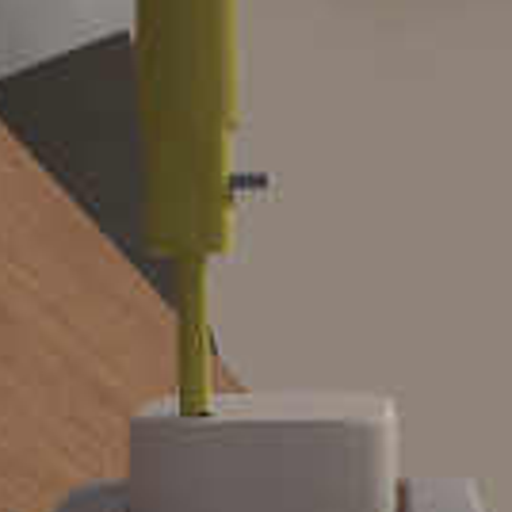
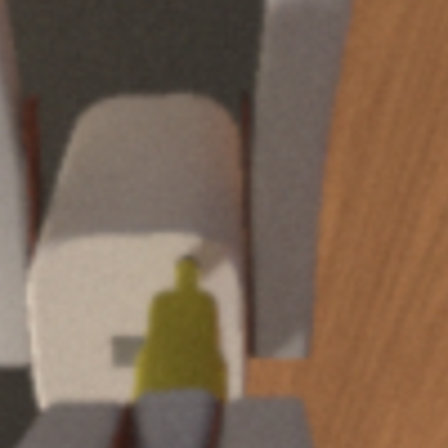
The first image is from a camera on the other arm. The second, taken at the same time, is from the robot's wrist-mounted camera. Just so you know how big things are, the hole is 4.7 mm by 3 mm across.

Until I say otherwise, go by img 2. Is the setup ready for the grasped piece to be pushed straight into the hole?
Yes. It's lined up and straight, so push it straight in.
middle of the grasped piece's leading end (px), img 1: [194, 411]
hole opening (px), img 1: [194, 415]
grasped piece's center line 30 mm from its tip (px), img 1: [188, 98]
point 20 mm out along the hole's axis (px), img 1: [190, 207]
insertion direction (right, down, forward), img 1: [0.01, 1.00, 0.06]
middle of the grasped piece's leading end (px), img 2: [187, 275]
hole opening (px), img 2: [187, 274]
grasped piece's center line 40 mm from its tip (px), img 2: [178, 425]
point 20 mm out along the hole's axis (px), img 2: [183, 340]
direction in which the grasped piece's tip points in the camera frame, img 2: [-0.04, -0.35, 0.94]
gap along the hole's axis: 0.4 mm
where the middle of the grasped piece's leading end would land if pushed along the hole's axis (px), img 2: [187, 274]
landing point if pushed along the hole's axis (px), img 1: [194, 415]
